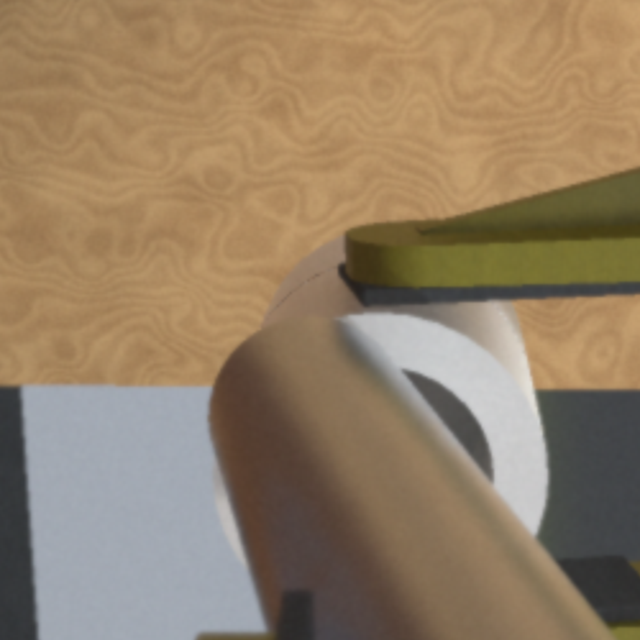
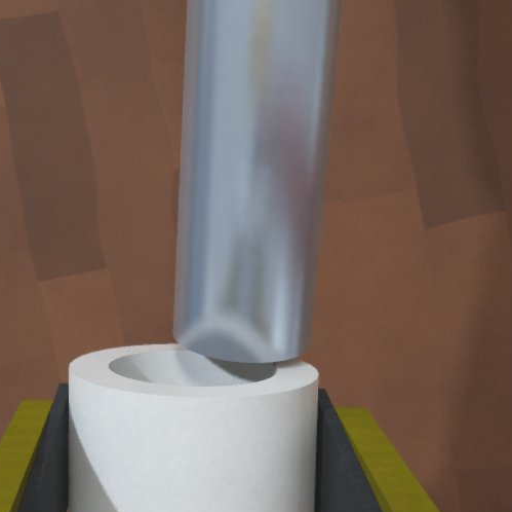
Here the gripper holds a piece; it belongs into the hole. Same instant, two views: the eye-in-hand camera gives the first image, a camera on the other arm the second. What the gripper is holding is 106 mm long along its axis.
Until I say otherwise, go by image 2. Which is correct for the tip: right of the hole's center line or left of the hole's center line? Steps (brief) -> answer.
Tip at (241, 336), hole at (192, 366)
Gap along the axis ≈ 3.4 mm
Pushed straight in, it lands at (240, 357)
Its miss has a component of 48.2 px right
Scale that way ≈ 6.62 px/mm
Offset = 48.2 / 6.62 = 7.3 mm
=> Right

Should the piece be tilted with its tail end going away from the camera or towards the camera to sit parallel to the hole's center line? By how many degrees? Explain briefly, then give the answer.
If it were straight, the piece would be seen about 80° from end-on
It's seen about 70° from end-on
Its tail end leans 80 - 70 = 10° towards the camera, so its tip points away from the camera
=> 10° away

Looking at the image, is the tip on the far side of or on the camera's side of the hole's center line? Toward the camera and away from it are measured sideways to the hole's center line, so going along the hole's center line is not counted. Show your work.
Image 2: tip at (241, 336), hole at (192, 366)
Image 1: tip at (308, 415), hole at (379, 476)
Let g be the gap along the axis, d the offset away from image 2's camera, and s the offset to the right in image 2
s ≈ 7.3 mm
In image 2 it looks 4.9 mm out along the axis: 0.98 g + 0.21 d - 0.01 s = 4.9
In image 1 it looks -8.1 mm across the axis (right is positive): -1.0 d - 0.03 s = -8.1
Solving: g = 3.4 mm, d = 7.9 mm
=> Far side

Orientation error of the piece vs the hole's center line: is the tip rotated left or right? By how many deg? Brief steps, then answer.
Tip at (241, 336)
30 mm back along its center line: (254, 143)
If it were straight, that would be at (245, 142)
The difference has a component of 7.3 px right
At about 6.74 px/mm, that's 7.3 / 6.74 = 1.1 mm
Its tail end leans asin(1.1 / 30) = 2° that way, so its tip points left
=> 2° left
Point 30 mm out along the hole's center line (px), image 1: (370, 572)
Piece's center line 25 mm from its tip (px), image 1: (341, 478)
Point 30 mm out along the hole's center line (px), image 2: (195, 161)
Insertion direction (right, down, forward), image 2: [-0.01, 1.00, 0.07]
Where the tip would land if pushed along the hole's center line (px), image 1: (310, 406)
